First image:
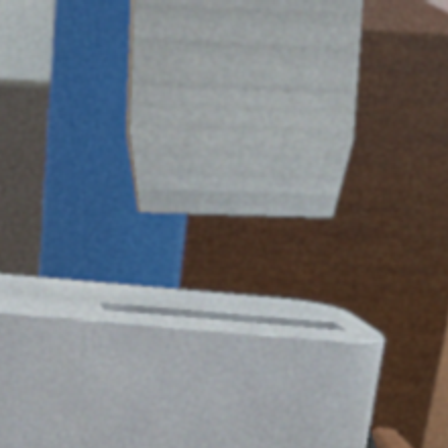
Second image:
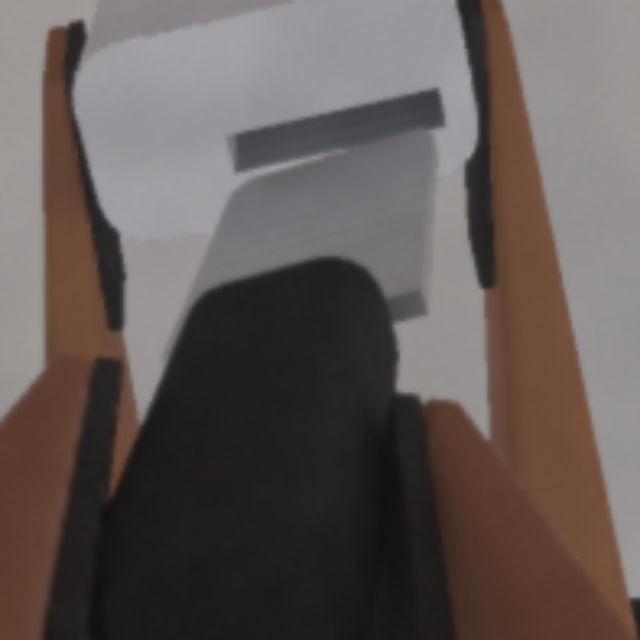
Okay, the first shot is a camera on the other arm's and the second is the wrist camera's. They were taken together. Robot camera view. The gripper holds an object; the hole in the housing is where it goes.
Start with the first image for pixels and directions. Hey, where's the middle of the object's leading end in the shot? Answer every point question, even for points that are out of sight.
(235, 214)

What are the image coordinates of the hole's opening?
(222, 316)

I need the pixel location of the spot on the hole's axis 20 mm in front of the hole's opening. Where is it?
(247, 127)

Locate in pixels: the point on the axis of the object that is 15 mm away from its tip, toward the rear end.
(243, 67)

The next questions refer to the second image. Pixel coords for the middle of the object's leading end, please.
(337, 157)

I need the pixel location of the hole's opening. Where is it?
(335, 131)

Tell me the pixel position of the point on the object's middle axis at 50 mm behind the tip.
(308, 273)

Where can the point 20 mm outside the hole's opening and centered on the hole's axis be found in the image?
(339, 182)

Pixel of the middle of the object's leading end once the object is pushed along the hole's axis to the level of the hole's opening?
(335, 130)

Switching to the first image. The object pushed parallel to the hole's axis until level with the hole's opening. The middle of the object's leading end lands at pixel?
(222, 316)

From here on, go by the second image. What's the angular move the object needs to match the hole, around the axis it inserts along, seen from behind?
4.8 degrees clockwise

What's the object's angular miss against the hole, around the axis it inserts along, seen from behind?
4.8 degrees counterclockwise

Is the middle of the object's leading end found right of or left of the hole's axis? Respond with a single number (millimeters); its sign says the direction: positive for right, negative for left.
0.0

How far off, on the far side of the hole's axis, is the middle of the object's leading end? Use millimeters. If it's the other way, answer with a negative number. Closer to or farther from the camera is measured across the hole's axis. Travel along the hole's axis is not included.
-0.1

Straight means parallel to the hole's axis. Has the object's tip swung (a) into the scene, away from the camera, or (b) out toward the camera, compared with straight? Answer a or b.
a

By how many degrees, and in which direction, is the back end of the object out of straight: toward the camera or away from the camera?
5.2°, toward the camera

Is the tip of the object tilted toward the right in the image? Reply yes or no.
yes

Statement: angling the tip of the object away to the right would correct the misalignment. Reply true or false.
false

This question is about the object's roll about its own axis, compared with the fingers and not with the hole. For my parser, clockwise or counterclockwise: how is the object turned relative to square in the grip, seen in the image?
counterclockwise

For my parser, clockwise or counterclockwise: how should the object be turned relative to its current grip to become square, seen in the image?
clockwise

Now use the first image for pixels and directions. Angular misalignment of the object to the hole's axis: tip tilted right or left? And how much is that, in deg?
Right, 4.7°

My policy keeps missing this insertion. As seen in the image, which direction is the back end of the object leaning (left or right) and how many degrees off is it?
Left, 4.7 degrees
